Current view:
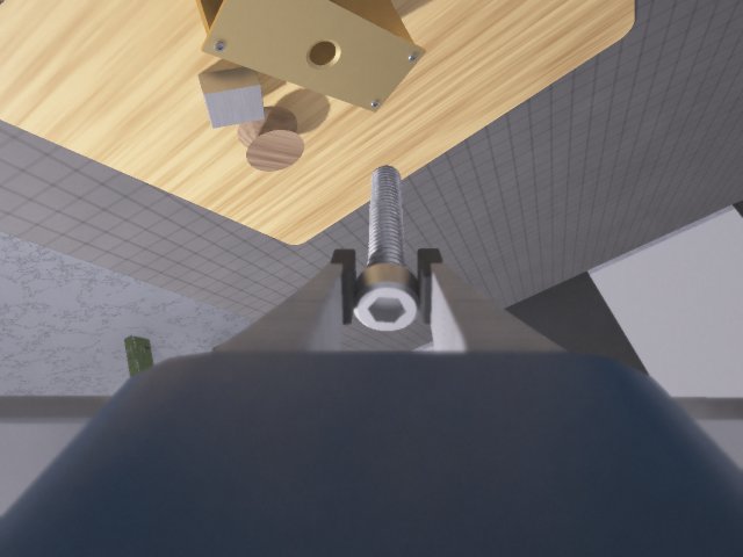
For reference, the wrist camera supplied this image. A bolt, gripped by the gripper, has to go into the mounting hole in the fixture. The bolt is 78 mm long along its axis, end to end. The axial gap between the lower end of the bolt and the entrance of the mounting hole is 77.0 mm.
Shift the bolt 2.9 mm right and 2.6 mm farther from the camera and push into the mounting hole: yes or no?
No. That move goes the wrong way. Tilt the bolt's rear end 11.2° right and 31.8° farther from the camera, pivoting on its leading end. Move the bolt 2.9 mm left and 2.6 mm farther from the camera. Then push it straight in.
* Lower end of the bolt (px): [386, 177]
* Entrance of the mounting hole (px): [323, 54]
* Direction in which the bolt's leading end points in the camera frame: [0.02, -0.63, 0.78]
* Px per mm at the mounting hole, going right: 2.2
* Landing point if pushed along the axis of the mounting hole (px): [327, 47]
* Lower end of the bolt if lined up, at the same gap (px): [380, 184]
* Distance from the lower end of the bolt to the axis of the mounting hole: 3.9 mm
